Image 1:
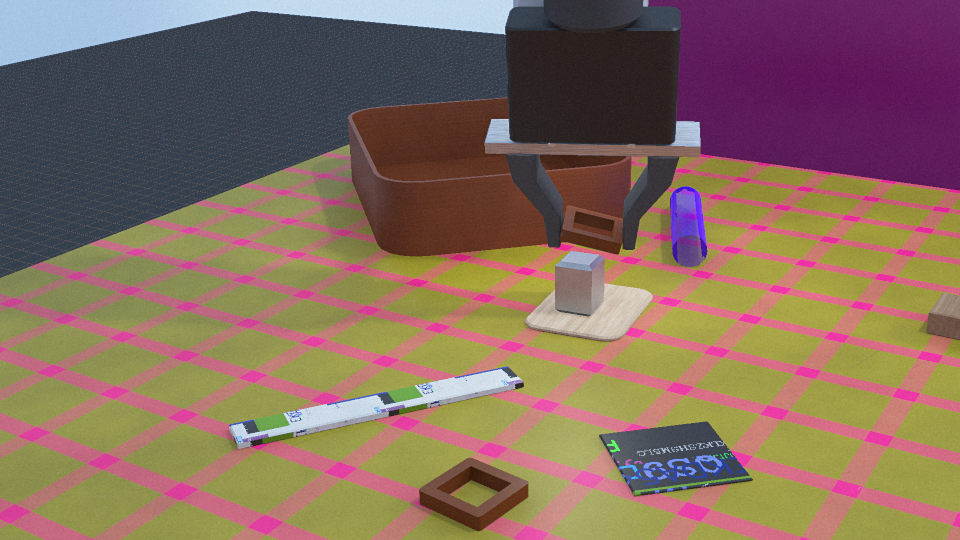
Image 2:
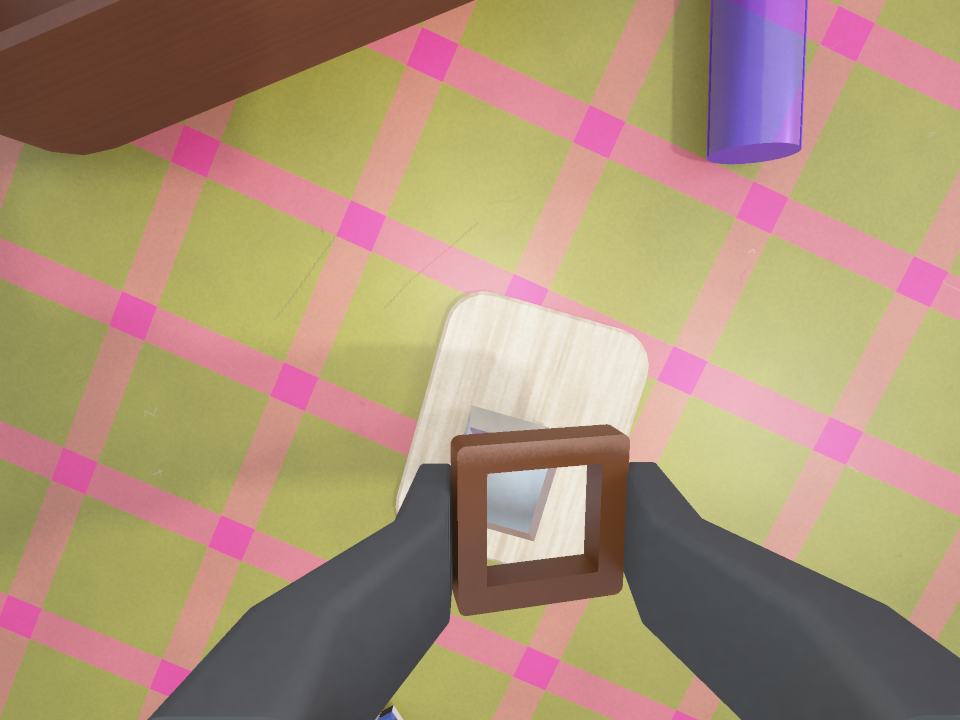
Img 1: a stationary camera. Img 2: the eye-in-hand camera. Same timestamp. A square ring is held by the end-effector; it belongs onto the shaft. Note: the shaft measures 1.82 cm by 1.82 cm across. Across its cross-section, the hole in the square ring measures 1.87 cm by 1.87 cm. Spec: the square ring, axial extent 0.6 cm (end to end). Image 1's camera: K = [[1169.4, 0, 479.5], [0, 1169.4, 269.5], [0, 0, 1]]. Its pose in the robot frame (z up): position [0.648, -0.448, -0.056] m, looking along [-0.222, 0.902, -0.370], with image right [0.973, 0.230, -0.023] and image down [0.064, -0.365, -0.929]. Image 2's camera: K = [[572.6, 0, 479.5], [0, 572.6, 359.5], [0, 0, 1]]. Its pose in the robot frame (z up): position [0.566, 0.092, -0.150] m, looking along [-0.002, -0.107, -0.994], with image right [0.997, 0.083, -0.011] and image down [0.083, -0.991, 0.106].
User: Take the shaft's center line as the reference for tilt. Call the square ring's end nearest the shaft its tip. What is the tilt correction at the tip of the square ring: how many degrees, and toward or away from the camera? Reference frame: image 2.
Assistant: 6.7° away from the camera

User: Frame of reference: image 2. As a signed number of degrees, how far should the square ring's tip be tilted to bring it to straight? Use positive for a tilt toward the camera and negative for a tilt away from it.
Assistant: -6.7°

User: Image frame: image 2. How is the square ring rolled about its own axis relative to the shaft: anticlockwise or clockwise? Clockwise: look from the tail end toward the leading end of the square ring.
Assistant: Anticlockwise

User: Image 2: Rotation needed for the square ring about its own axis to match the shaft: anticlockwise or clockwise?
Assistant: Clockwise

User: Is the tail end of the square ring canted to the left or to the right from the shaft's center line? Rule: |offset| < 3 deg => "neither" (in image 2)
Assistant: Right

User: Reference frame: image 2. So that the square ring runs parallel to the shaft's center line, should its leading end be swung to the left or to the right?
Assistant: Right
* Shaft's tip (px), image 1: (580, 257)
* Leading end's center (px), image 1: (590, 235)
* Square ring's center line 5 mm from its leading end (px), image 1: (593, 225)
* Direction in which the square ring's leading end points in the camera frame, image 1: [-0.20, 0.86, 0.47]
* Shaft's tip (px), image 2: (502, 488)
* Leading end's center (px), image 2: (533, 508)
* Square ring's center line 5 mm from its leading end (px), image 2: (543, 522)
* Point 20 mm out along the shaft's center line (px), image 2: (505, 531)
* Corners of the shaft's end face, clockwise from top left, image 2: (476, 442), (549, 463), (527, 533), (455, 513)
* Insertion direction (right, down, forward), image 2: [0.01, -0.11, 0.99]
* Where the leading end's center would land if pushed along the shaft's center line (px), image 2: (528, 486)
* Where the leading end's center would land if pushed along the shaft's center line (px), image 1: (590, 258)
